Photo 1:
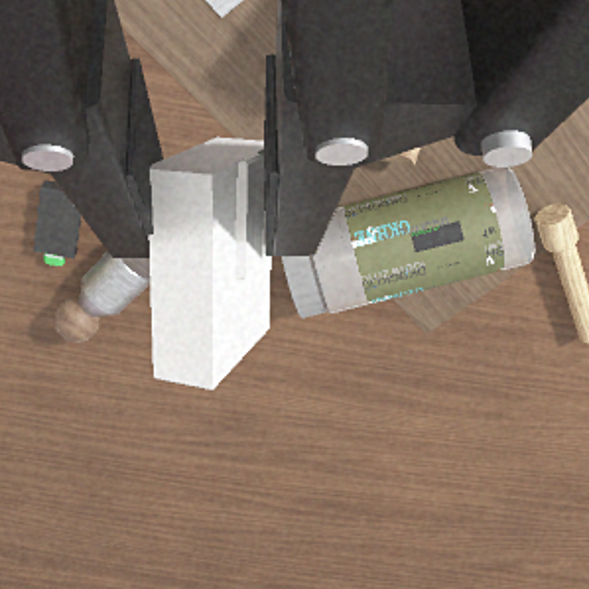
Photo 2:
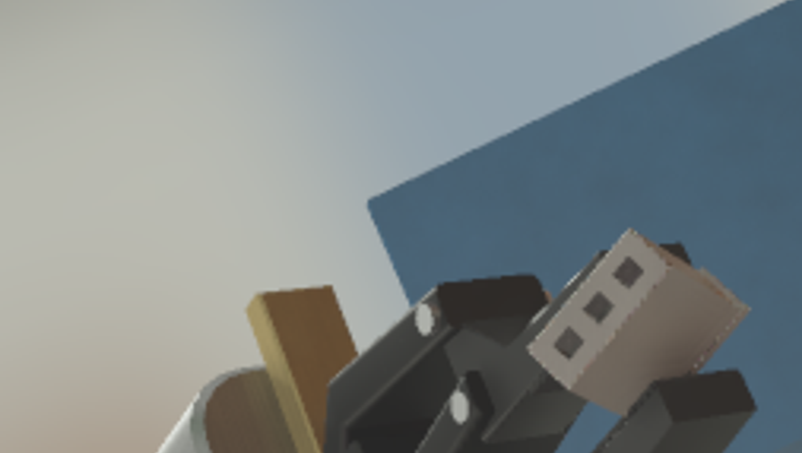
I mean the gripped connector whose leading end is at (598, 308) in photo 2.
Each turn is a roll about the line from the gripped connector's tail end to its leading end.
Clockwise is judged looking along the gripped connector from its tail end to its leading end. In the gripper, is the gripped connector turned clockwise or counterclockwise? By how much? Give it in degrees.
Clockwise, 21 deg
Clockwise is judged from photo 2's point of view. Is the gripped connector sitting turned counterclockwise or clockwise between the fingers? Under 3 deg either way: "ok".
Counterclockwise
